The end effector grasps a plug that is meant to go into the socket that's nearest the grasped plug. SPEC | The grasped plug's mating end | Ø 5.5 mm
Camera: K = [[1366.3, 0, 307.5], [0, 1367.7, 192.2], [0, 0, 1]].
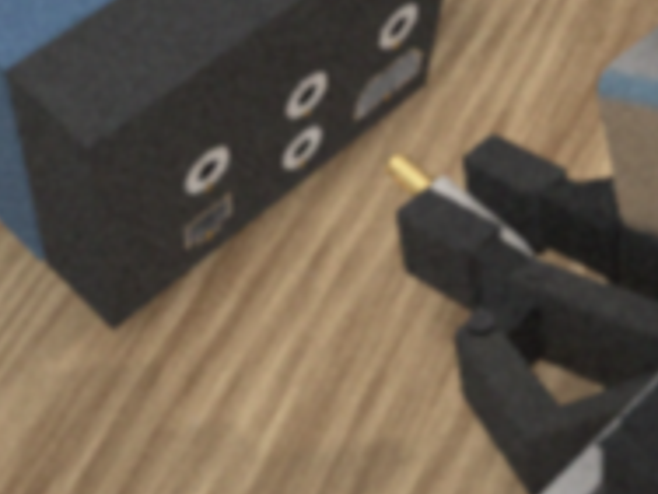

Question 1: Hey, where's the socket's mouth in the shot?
(306, 95)

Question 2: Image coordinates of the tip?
(391, 160)

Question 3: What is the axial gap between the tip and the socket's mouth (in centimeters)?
2.6

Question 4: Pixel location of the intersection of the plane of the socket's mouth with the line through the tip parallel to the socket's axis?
(301, 83)

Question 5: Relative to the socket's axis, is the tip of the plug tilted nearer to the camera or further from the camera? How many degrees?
Can't tell exactly from this view: probably between 4° nearer and 31° further. I'd look again from closer, or from another side.

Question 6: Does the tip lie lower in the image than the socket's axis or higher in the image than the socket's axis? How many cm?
0.1 cm higher

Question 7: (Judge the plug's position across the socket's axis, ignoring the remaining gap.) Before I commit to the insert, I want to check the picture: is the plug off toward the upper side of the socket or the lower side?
It's off toward the upper side in the picture.

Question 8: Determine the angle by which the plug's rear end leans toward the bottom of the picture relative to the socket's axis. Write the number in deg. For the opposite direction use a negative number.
0

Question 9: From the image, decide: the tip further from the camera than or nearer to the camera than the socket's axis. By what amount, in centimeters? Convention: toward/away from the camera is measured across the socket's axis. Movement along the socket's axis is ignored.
0.6 cm nearer

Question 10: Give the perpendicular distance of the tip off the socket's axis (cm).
0.6
